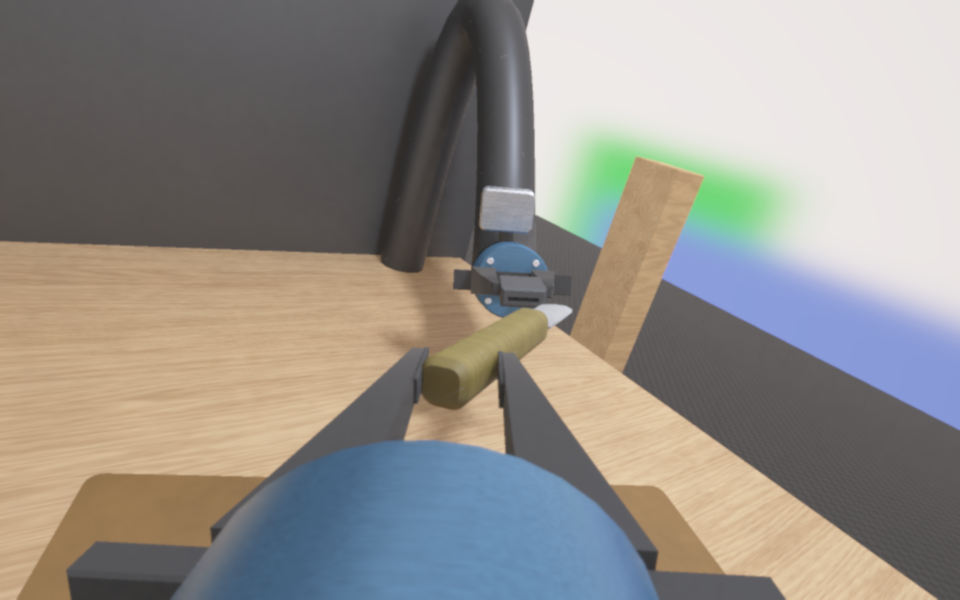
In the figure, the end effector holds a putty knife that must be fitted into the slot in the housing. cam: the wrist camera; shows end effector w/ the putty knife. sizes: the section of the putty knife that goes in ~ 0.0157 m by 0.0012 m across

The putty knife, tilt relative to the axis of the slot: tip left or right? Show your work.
Tip at [560, 305]
50 mm back along its center line: [531, 324]
If it were straight, that would be at [577, 332]
The difference has a component of 44.4 px left
At about 2.4 px/mm, that's 44.4 / 2.4 = 18.5 mm
Its back end leans asin(18.5 / 50) = 22° that way, so its tip points right
=> right

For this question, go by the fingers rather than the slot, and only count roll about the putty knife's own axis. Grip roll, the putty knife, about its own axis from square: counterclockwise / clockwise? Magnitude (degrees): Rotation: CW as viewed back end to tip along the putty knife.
clockwise, 2°

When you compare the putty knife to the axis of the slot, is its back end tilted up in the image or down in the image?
up

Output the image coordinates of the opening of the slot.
[523, 299]

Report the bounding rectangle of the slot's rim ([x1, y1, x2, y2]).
[507, 296, 539, 302]

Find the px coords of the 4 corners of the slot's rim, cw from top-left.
[508, 296], [539, 298], [539, 302], [507, 300]

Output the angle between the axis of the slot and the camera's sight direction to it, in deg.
13°

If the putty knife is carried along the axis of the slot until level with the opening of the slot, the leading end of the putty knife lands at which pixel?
[557, 300]

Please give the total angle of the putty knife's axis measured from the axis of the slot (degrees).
22°
